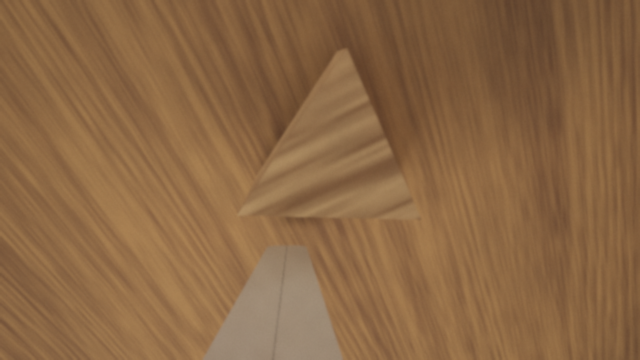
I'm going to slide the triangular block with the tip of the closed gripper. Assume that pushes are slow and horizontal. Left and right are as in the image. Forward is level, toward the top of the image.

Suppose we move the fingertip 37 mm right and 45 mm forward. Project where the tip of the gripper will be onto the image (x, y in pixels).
[397, 131]

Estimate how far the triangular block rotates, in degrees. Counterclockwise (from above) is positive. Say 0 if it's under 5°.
31
